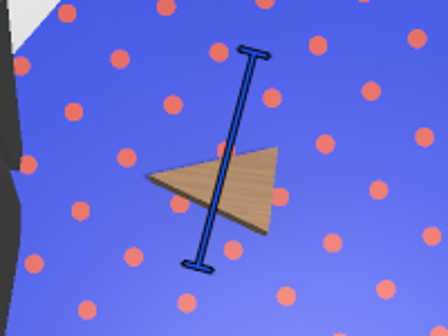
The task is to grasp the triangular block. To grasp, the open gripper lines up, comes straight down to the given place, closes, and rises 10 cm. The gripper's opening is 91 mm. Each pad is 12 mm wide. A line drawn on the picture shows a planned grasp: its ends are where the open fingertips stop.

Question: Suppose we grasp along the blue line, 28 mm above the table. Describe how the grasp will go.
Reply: A finger catches its edge, and pushes it aside.
